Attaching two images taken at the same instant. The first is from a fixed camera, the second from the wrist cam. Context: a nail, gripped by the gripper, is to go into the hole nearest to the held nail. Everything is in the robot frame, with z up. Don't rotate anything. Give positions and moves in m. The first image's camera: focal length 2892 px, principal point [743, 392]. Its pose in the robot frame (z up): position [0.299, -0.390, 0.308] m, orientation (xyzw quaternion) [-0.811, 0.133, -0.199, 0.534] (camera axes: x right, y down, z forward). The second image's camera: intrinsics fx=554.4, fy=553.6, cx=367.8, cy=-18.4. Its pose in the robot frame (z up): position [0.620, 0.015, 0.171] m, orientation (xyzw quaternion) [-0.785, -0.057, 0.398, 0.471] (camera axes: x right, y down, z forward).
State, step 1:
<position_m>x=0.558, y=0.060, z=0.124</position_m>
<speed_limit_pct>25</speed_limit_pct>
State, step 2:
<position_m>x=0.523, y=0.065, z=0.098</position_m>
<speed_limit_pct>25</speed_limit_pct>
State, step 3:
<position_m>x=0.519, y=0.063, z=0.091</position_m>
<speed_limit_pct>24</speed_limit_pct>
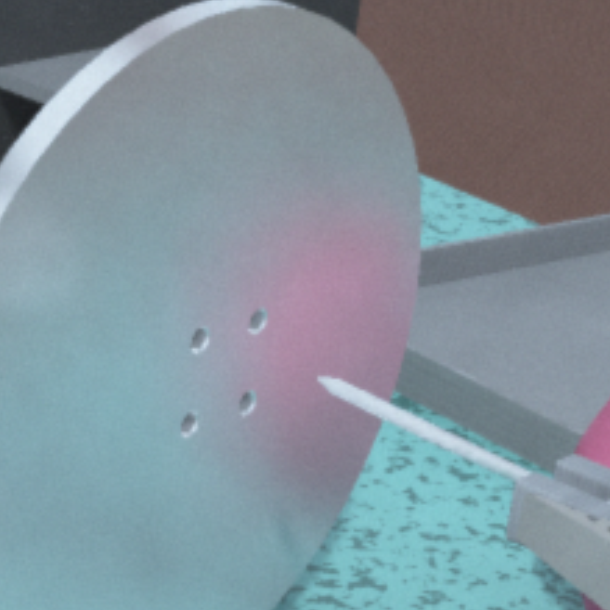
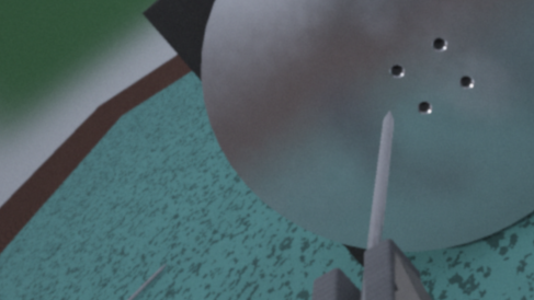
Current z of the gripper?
0.091
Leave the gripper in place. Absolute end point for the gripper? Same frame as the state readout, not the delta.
x=0.519, y=0.063, z=0.091
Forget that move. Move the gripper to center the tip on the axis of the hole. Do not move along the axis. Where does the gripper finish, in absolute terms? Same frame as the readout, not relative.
x=0.521, y=0.064, z=0.088
